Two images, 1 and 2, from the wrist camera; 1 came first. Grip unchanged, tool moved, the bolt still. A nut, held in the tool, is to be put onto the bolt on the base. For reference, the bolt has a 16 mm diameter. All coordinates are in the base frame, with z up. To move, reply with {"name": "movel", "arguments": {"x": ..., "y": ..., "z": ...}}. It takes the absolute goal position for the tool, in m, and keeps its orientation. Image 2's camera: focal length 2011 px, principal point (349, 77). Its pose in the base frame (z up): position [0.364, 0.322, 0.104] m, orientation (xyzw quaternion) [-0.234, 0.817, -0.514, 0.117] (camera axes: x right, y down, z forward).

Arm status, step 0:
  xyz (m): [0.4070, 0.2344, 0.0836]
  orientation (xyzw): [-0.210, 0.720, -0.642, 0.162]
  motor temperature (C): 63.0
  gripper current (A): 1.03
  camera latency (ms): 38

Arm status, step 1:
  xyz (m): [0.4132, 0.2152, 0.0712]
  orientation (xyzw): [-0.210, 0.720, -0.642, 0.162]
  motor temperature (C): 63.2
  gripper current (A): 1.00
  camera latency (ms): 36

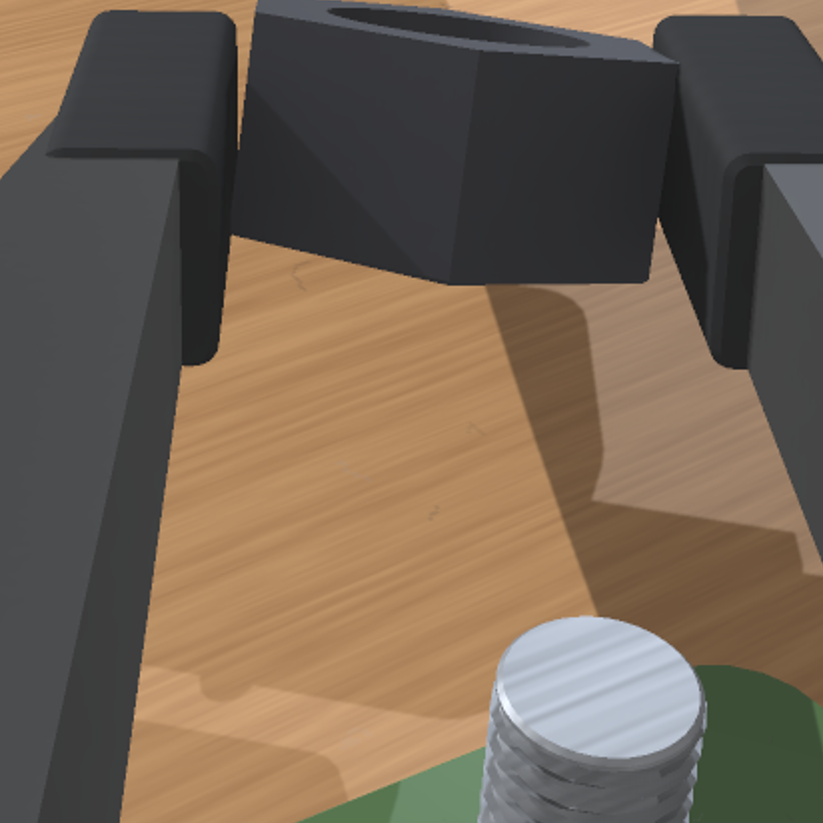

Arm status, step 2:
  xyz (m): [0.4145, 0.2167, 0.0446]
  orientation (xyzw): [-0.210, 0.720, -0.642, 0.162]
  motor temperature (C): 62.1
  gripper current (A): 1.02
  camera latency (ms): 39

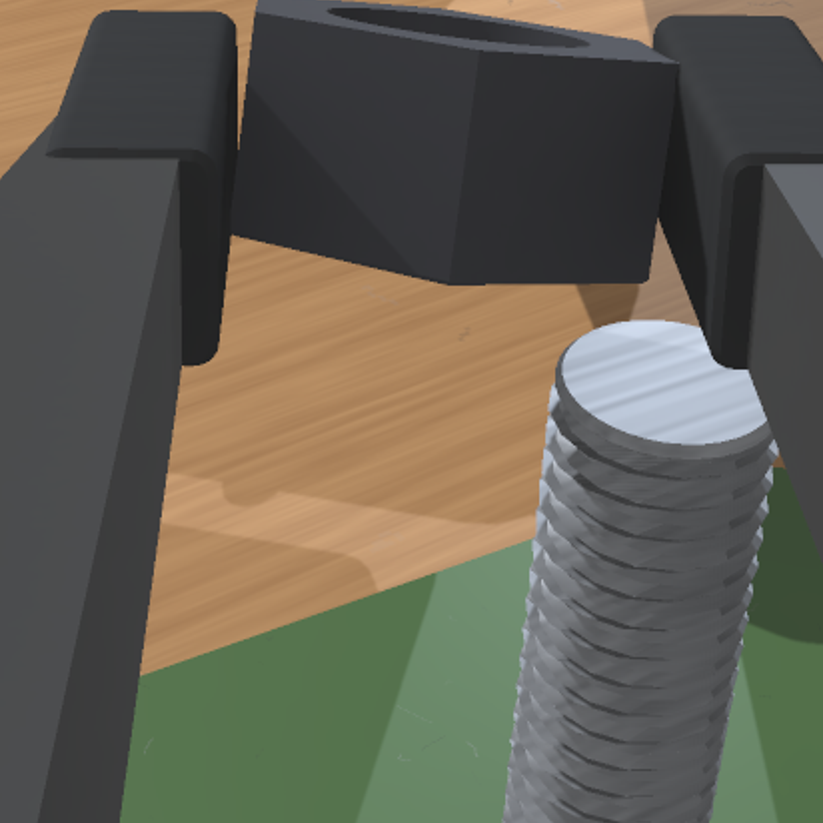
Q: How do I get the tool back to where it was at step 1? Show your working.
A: Now at [0.4145, 0.2167, 0.0446]
Move by [-0.0013, -0.0015, 0.0266]
x: 0.4145 - 0.0013 = 0.4132
y: 0.2167 - 0.0015 = 0.2152
z: 0.0446 + 0.0266 = 0.0712
So: {"name": "movel", "arguments": {"x": 0.4132, "y": 0.2152, "z": 0.0712}}
